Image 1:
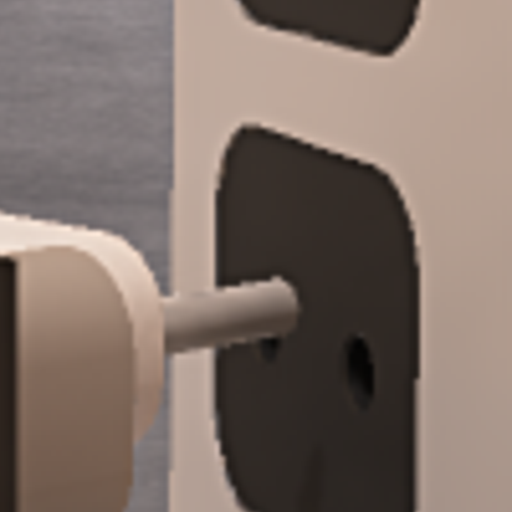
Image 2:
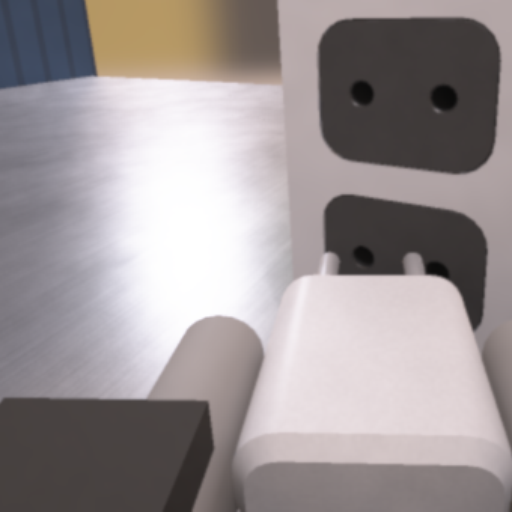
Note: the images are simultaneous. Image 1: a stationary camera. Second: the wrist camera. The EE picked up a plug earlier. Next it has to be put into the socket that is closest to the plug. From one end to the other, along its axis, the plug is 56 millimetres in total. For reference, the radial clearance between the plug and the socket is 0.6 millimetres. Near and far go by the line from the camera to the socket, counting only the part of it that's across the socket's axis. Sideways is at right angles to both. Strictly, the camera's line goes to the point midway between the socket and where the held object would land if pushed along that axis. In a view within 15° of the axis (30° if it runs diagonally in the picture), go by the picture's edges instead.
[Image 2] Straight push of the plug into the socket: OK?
No. Swing the plug's tail end 19° left and 13° away from the camera, pivoting on its tip. Move the plug 0.6 cm right and 0.2 cm away from the camera. Then guide it straight in.
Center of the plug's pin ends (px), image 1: (198, 290)
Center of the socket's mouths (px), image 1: (309, 350)
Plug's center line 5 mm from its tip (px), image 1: (153, 297)
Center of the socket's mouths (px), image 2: (398, 265)
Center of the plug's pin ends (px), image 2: (371, 260)
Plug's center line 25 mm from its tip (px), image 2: (371, 330)
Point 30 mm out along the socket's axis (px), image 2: (345, 340)
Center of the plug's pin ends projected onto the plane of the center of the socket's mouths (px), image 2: (383, 244)
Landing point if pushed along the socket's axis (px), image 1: (290, 284)

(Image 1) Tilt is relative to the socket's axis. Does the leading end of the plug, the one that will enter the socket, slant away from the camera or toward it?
away

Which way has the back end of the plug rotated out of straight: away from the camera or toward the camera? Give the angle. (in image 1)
Toward the camera, 23°

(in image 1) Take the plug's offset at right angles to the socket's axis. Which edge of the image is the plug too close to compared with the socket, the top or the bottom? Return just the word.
top

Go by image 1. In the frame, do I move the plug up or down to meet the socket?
down
